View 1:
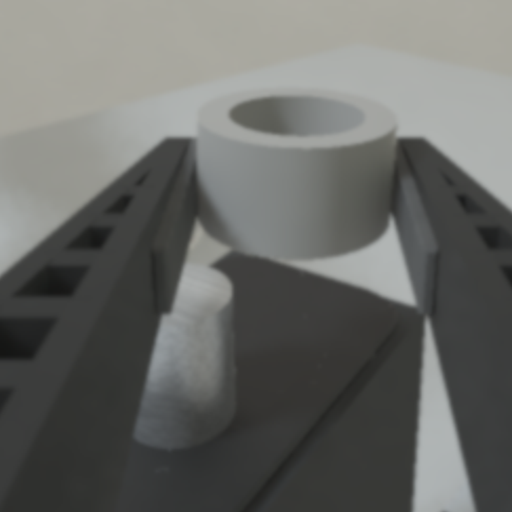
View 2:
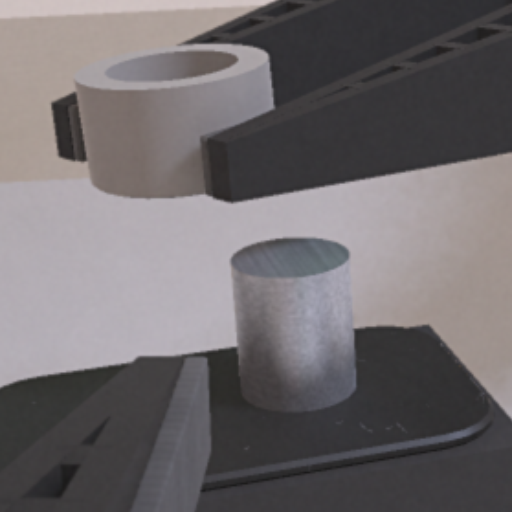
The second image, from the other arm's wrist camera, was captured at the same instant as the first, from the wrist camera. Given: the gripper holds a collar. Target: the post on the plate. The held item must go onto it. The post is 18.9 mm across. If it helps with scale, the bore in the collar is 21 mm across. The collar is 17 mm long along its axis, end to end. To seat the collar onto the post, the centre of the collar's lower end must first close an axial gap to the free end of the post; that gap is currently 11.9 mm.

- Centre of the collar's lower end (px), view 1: [294, 215]
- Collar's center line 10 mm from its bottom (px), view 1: [295, 157]
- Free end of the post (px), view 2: [290, 257]
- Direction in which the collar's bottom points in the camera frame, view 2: [0.08, 0.92, 0.39]

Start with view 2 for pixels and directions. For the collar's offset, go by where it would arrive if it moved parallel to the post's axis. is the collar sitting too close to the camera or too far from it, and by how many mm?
too far from the camera, 12.3 mm

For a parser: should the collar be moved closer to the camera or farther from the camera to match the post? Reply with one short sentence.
It should be moved closer to the camera.
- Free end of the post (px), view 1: [173, 292]
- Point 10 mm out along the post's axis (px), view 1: [169, 237]

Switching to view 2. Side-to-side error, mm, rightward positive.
-15.5 mm

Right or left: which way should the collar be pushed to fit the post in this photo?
It should be pushed to the right.

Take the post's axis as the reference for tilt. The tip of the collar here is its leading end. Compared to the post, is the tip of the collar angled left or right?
Right.

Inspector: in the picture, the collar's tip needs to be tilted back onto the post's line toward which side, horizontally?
Left
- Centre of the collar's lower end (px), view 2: [185, 169]
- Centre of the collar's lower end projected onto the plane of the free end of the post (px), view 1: [294, 281]
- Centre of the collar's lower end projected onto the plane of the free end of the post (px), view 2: [192, 239]
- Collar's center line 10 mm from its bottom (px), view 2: [177, 109]
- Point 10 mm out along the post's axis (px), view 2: [286, 196]
